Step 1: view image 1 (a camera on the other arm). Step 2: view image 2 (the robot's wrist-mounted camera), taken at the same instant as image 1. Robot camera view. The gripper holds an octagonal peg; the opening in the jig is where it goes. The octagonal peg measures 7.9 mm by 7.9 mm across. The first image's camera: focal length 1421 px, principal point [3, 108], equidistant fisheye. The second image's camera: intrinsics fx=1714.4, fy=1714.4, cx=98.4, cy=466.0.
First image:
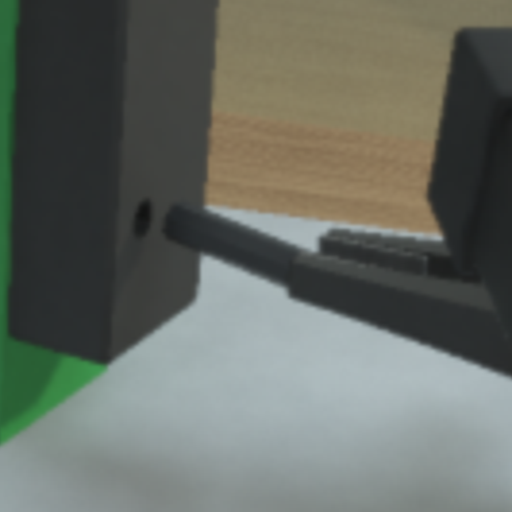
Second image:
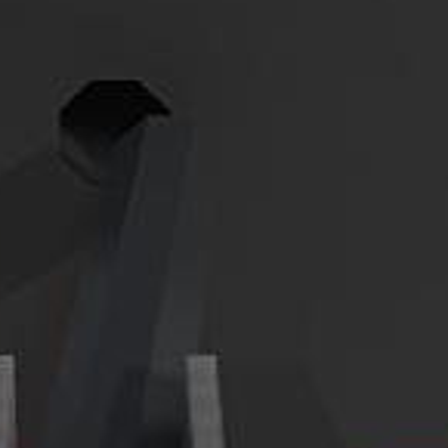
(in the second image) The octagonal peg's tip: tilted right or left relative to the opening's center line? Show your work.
Tip at [171, 165]
20 mm back along its center line: [138, 330]
If it were straight, that would be at [182, 303]
The difference has a component of 45.6 px left
At about 16.28 px/mm, that's 45.6 / 16.28 = 2.8 mm
Its rear end leans asin(2.8 / 20) = 8° that way, so its tip points right
=> right

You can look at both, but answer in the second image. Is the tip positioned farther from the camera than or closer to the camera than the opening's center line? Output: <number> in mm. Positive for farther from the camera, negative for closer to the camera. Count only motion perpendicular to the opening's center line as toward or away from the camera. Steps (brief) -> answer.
The second image: tip at [171, 165], opening at [114, 134]
The first image: tip at [174, 219], opening at [143, 218]
Let g be the gap along the axis, d the offset away from the second image's camera, and s the offset to the right in the second image
s ≈ 4.0 mm
In the second image it looks 2.2 mm out along the axis: 0.4 g + 0.92 d - 0.04 s = 2.2
In the first image it looks 6.2 mm out along the axis: 0.9 g + 0.18 d + 0.39 s = 6.2
Solving: g = 5.1 mm, d = 0.4 mm
=> 0.4

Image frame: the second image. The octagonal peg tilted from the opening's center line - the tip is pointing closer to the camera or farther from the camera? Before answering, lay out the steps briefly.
Tip at [171, 165]
20 mm back along its center line: [138, 330]
If it were straight, that would be at [182, 303]
The difference has a component of 26.1 px farther from the camera
At about 14.18 px/mm, that's 26.1 / 14.18 = 1.8 mm
Its rear end leans asin(1.8 / 20) = 5° that way, so its tip points closer to the camera
=> closer
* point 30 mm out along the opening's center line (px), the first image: [279, 250]
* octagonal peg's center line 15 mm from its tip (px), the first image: [235, 244]
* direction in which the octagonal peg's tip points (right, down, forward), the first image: [-0.75, -0.29, 0.60]
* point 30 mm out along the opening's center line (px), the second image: [118, 343]
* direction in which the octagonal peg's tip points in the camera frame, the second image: [0.13, -0.64, 0.75]
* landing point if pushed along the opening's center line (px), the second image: [168, 135]
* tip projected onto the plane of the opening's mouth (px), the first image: [152, 214]

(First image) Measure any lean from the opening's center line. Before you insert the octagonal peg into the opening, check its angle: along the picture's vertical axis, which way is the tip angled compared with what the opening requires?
Up

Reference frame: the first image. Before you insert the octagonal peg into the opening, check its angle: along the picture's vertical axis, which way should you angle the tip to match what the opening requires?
Down
